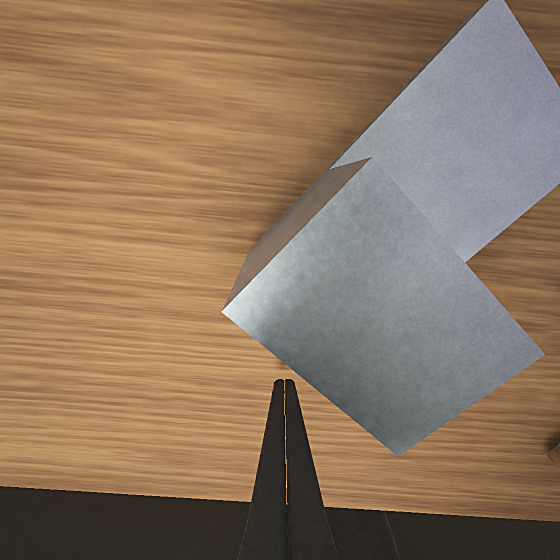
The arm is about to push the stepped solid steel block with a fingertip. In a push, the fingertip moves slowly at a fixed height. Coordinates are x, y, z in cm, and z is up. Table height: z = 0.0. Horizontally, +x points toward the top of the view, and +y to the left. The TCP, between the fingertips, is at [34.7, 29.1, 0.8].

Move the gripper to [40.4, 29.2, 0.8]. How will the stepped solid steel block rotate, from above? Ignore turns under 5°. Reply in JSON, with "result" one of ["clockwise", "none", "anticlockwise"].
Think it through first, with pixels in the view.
The push goes from [284, 382] to [281, 260].
In the view, it goes mostly up.
The center of mass is at [381, 252]. Projected to the push's height, it's at [366, 242].
The push's line passes left of the center of mass.
Pushing up, left of the center of mass, turns it clockwise.
Answer: {"result": "clockwise"}

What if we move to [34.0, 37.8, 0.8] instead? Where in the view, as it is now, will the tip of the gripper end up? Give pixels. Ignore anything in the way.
[94, 395]

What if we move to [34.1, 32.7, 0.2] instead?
[208, 384]

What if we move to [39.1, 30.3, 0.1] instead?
[256, 286]
